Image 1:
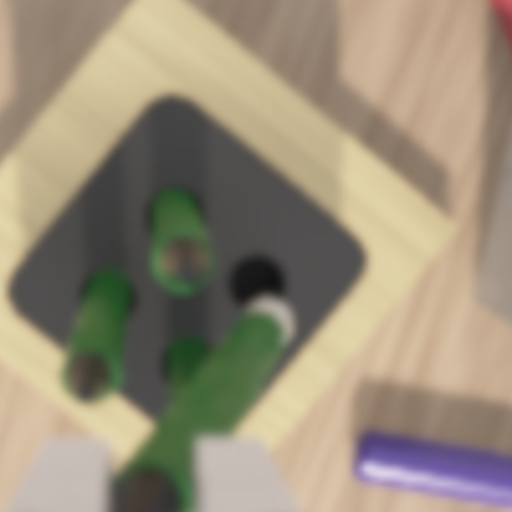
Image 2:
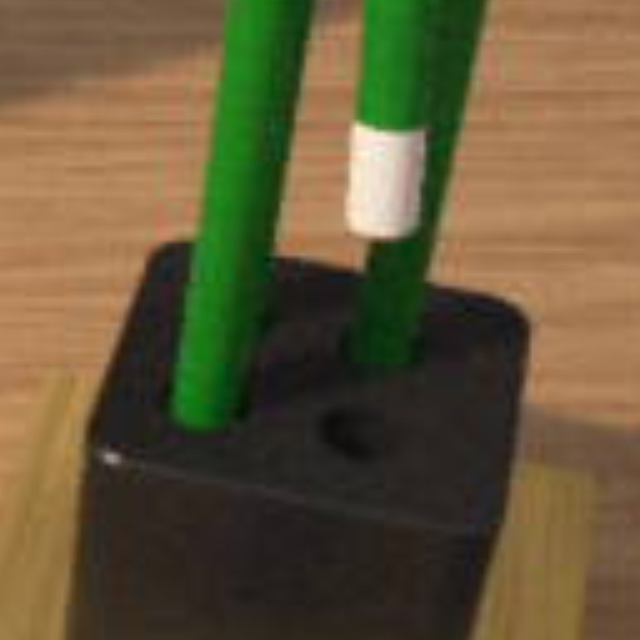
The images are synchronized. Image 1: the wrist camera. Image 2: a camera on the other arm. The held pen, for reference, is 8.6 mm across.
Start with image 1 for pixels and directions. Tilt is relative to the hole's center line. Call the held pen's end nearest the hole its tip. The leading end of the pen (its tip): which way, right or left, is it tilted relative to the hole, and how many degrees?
Right, 10°
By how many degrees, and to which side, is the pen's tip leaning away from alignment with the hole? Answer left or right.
10 degrees, right
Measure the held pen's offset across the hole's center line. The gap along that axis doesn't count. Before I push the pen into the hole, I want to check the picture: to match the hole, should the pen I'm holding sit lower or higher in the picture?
higher
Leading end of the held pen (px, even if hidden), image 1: x=268, y=323
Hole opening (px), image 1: x=257, y=283
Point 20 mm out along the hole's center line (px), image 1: x=264, y=296
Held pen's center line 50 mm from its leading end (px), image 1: x=236, y=371
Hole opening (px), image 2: x=361, y=433
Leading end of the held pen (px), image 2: x=381, y=229
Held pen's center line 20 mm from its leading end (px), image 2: x=394, y=71
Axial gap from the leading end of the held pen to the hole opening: 32.1 mm
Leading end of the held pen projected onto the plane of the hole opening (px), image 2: x=339, y=437
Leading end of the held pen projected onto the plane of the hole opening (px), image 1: x=255, y=299
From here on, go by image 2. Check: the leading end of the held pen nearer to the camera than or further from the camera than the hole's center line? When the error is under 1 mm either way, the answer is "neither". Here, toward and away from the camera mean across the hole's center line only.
Nearer
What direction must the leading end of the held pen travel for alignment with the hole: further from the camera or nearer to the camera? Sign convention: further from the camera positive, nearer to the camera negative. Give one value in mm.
+1.9
